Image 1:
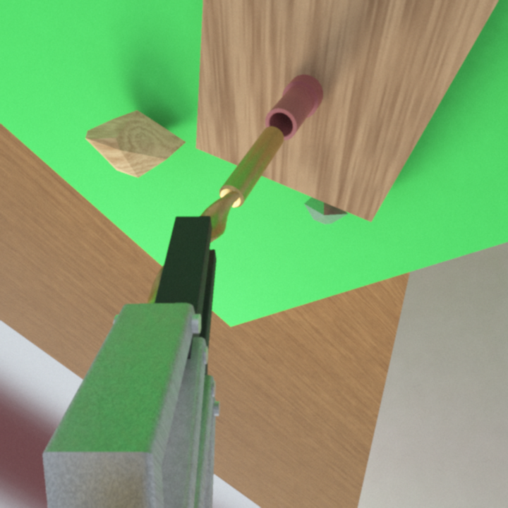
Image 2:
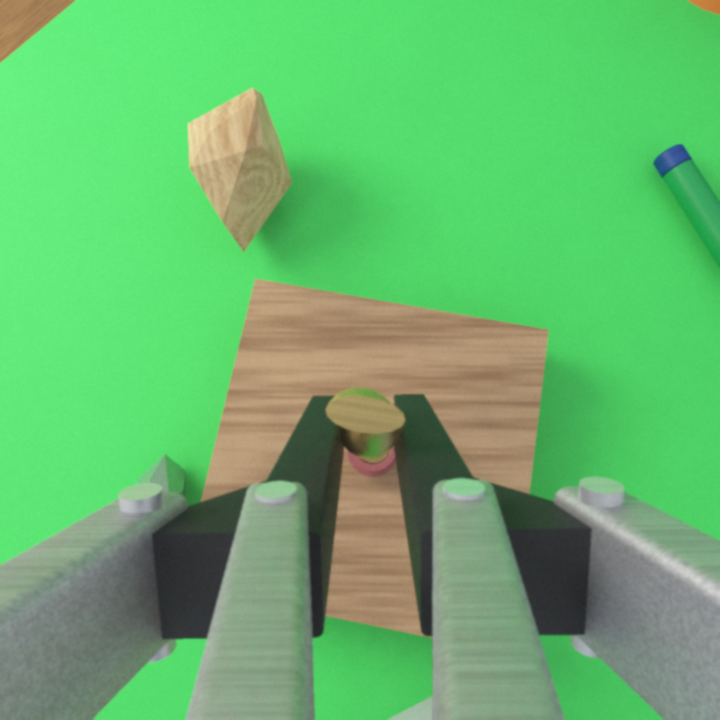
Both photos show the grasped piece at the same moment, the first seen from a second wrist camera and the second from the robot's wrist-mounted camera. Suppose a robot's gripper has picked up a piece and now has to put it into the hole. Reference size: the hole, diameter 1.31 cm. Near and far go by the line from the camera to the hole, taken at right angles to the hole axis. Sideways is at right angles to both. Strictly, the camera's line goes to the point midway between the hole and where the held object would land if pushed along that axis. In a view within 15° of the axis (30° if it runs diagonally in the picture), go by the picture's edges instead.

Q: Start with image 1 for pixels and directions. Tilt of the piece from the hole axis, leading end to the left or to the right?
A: left
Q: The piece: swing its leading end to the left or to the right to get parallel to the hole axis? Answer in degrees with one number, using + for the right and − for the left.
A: 2
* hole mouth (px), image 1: [280, 124]
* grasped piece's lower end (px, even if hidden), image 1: [273, 135]
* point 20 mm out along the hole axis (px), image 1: [265, 143]
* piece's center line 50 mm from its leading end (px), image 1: [232, 195]
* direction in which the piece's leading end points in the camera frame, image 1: [0.38, -0.69, 0.61]
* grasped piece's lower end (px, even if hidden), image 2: [373, 446]
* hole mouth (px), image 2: [373, 446]
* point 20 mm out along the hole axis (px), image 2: [373, 442]
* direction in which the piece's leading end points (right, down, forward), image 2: [0.04, 0.19, 0.98]
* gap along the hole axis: 11.7 mm
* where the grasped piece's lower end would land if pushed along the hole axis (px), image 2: [373, 448]
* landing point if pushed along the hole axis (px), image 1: [282, 125]
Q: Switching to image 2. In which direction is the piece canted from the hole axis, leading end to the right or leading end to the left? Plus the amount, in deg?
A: right, 1°
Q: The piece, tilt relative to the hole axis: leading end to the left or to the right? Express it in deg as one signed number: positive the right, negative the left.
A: 1
